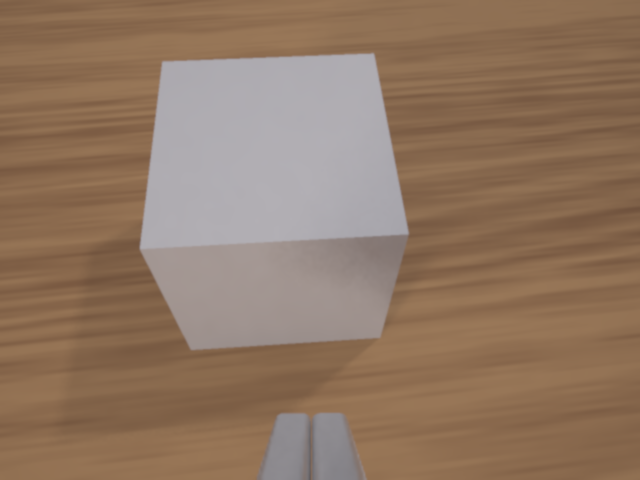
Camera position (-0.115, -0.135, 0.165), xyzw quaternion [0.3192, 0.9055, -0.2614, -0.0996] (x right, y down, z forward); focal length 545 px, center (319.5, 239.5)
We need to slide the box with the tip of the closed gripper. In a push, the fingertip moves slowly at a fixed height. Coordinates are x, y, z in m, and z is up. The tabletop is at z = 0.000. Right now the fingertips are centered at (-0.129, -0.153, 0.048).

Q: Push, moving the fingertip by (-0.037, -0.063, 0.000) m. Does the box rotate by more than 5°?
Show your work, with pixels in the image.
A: The push goes from (311, 454) to (273, 176).
In the image, it goes mostly up.
The center of mass is at (278, 208). Projected to the push's height, it's at (275, 172).
The push's line passes through the center of mass.
Pushing up, through the center of mass, slides it with almost no turn.
Answer: No

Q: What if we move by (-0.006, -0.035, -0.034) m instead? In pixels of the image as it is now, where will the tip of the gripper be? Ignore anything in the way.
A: (251, 362)

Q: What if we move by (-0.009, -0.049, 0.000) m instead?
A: (216, 267)
